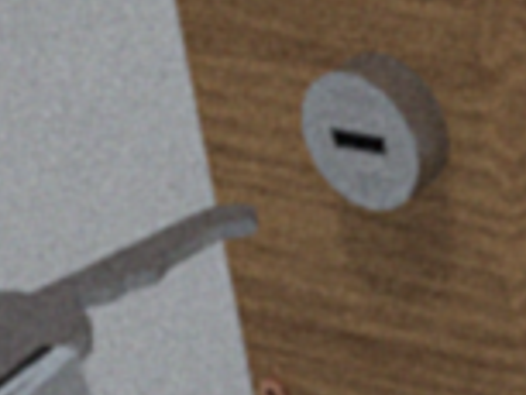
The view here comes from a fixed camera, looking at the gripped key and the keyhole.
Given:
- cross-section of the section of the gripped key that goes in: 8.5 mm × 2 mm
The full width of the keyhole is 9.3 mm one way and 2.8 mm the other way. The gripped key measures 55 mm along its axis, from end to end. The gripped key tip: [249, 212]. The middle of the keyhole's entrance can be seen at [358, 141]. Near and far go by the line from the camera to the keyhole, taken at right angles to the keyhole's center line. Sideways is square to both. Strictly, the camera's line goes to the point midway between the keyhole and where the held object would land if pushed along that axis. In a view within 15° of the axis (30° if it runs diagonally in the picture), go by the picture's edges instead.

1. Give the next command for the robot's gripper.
Tilt the gripped key's rear end 5° down in the image and 3° away from the camera, pivoting on its tip. Then push it straight in.
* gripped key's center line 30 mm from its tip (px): [66, 302]
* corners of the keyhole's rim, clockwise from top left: [330, 127], [384, 137], [387, 156], [333, 146]
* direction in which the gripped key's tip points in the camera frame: [0.56, -0.20, 0.81]
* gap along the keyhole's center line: 20.6 mm
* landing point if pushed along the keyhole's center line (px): [357, 141]
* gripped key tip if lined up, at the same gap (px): [250, 212]
